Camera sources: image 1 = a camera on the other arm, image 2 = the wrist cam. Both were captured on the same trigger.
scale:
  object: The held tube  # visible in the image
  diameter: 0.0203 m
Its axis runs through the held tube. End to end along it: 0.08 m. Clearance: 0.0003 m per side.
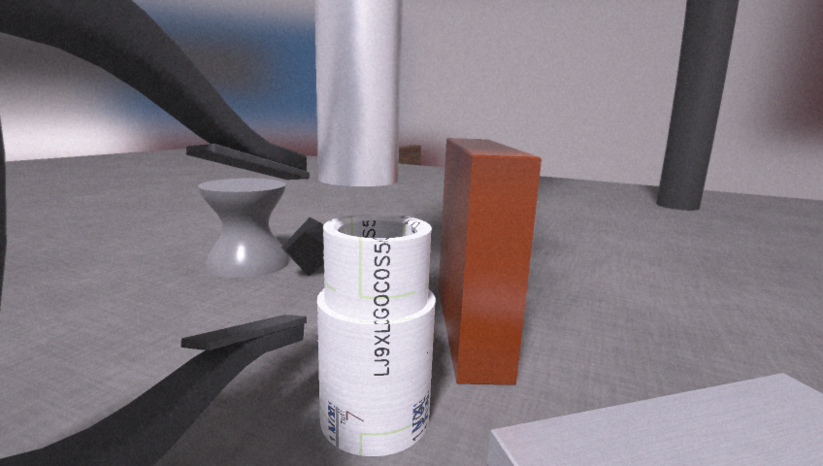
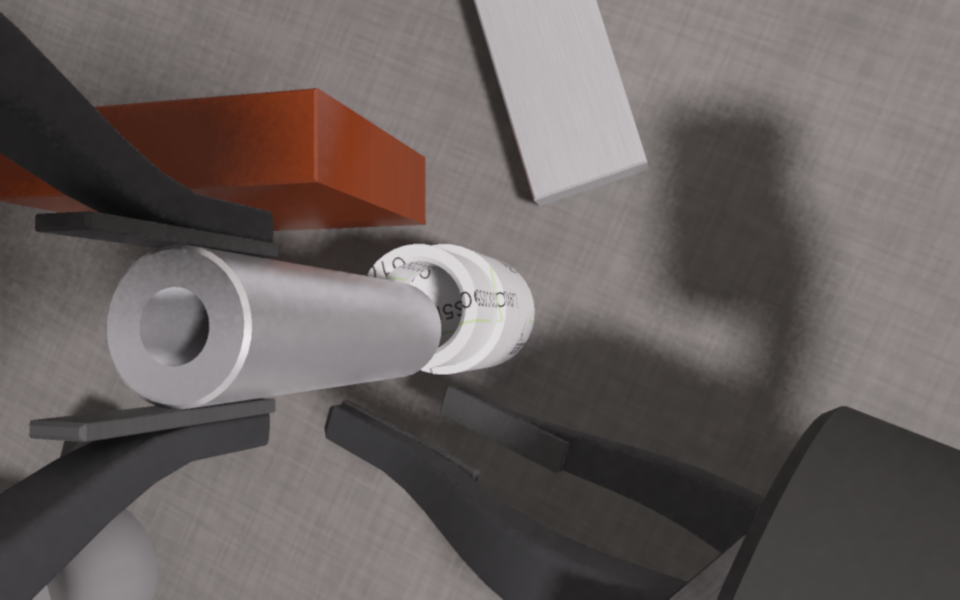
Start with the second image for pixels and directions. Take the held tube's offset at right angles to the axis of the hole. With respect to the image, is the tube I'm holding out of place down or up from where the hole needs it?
down

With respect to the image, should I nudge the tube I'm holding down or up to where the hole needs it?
up

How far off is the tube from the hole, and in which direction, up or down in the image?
5.2 mm down
